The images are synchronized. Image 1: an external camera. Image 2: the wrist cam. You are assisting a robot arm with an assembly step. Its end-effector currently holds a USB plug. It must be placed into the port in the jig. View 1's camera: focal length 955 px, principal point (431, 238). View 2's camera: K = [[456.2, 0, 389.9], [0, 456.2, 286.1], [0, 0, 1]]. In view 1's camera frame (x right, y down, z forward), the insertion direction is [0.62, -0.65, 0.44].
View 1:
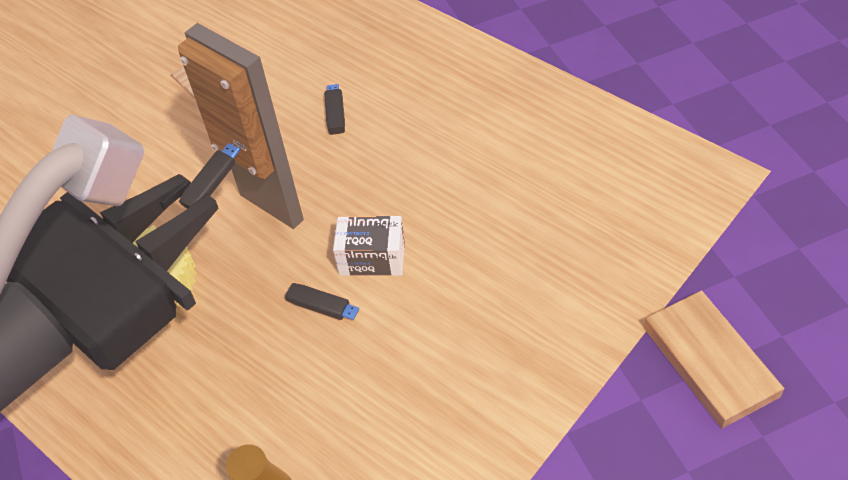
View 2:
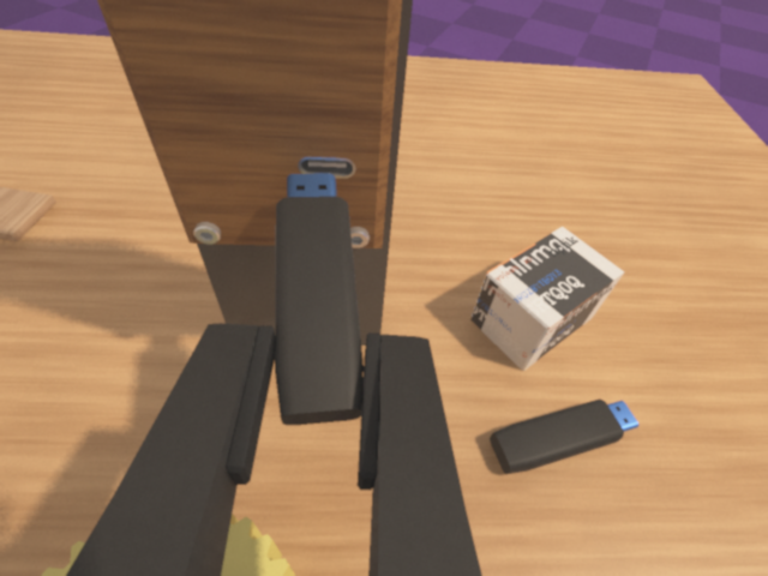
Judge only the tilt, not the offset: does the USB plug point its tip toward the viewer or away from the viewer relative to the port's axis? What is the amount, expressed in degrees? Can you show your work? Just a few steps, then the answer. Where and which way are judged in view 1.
Tip at (234, 146)
30 mm back along its center line: (200, 189)
If it were straight, that would be at (193, 181)
The difference has a component of 1.2 px away from the viewer
At about 0.62 px/mm, that's 1.2 / 0.62 = 1.9 mm
Its back end leans asin(1.9 / 30) = 4° that way, so its tip points toward the viewer
=> 4° toward
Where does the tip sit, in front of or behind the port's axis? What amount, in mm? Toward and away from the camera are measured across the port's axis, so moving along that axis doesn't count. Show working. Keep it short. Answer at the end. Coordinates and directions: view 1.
View 1: tip at (234, 146), port at (239, 145)
View 2: tip at (311, 177), port at (327, 167)
Let g be the gap along the axis, d the offset away from view 1's camera, and s the offset downward in view 1
s ≈ -1.4 mm
In view 1 it looks 2.5 mm out along the axis: 0.93 g + 0.37 d = 2.5
In view 2 it looks -2.5 mm across the axis (right is positive): -0.56 d + 0.83 s = -2.5
Solving: g = 1.7 mm, d = 2.4 mm
=> 2.4 mm behind
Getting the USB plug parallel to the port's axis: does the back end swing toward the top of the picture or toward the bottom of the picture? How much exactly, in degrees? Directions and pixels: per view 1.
11° up
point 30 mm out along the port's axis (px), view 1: (198, 180)
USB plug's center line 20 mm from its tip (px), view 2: (315, 276)
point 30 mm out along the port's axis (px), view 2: (313, 304)
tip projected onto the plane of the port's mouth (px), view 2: (312, 171)
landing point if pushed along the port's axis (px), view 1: (236, 144)
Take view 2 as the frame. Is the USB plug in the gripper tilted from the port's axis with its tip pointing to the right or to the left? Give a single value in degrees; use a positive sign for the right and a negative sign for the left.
-7
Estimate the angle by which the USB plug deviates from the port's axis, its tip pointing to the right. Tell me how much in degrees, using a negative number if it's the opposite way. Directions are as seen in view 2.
-7
